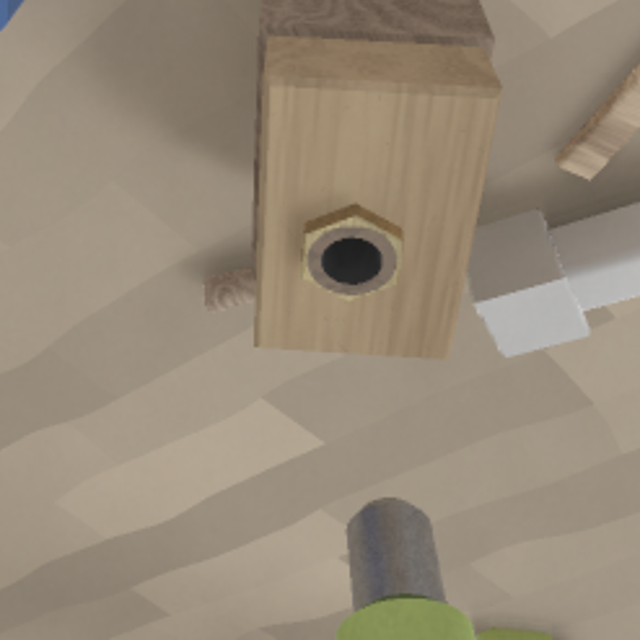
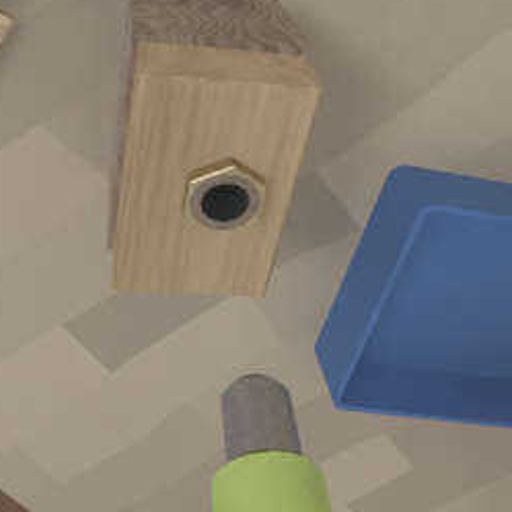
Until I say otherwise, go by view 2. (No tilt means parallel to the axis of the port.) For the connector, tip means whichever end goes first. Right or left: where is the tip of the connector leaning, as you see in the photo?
right

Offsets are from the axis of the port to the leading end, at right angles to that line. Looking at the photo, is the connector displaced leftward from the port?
Yes

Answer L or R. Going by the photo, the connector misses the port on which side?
L

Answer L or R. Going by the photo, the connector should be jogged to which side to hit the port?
R

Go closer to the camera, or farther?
Farther.

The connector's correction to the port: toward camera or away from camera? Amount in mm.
Away from camera, 2.4 mm.
